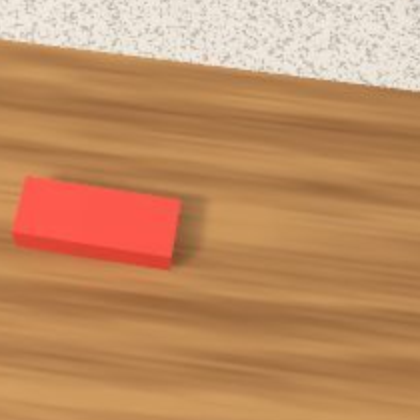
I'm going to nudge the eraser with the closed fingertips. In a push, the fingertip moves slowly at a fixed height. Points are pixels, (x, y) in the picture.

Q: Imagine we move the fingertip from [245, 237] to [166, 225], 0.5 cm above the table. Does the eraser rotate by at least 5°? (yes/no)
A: no
